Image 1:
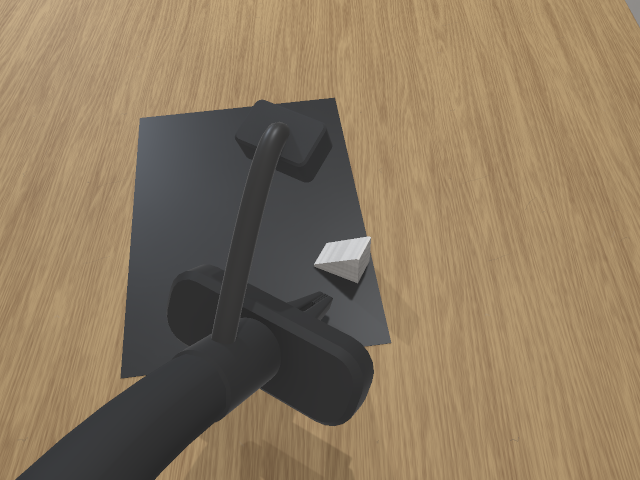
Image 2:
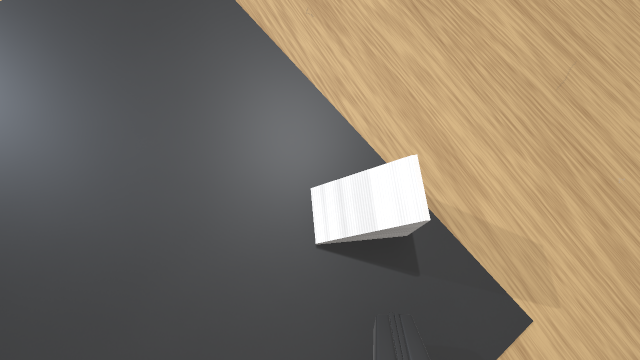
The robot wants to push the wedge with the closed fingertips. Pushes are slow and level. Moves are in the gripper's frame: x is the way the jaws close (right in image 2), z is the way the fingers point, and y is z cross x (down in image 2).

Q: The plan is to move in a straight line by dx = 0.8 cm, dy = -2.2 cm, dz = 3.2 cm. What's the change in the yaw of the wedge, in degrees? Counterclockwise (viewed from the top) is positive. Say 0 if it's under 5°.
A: 16

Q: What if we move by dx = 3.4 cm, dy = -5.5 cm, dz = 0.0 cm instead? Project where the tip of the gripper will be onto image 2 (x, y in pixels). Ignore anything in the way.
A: (537, 210)
